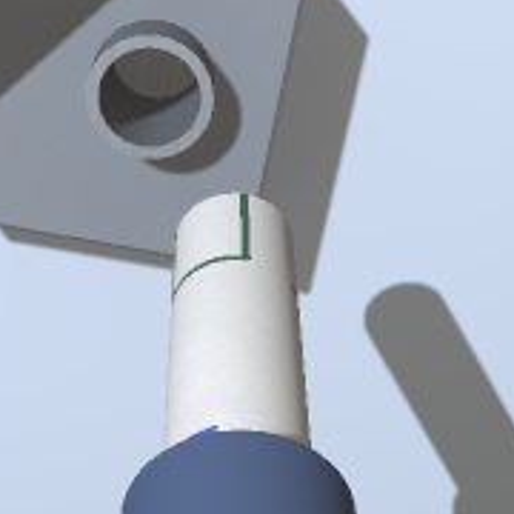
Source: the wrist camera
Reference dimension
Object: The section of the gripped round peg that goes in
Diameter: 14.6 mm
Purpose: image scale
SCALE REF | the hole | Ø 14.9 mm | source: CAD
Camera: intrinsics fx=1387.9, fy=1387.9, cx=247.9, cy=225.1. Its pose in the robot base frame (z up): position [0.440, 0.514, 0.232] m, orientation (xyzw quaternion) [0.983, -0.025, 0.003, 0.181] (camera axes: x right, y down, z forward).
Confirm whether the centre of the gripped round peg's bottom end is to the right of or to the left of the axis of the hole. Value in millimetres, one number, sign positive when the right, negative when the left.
12.7
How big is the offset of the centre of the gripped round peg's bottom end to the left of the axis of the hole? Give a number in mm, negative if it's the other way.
-12.7
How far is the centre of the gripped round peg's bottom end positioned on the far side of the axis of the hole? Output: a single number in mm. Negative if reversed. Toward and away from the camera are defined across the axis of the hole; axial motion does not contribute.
7.9
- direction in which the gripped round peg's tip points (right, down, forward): [-0.02, -0.51, 0.86]
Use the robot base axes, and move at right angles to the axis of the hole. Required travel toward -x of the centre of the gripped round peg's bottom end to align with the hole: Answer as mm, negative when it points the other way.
11.5
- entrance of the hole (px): [149, 98]
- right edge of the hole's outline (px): [200, 102]
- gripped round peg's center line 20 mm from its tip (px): [235, 340]
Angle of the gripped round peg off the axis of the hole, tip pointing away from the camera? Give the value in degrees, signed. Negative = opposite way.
-10.0
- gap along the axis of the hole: 34.7 mm
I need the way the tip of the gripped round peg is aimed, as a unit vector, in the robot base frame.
[0.01, 0.17, -0.98]
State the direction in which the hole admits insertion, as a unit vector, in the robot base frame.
[0.00, 0.00, -1.00]
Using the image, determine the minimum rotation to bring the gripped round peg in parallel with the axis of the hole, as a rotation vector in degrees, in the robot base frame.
[-10, 0, 0]
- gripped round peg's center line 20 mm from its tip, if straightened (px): [234, 312]
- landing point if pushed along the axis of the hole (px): [232, 157]
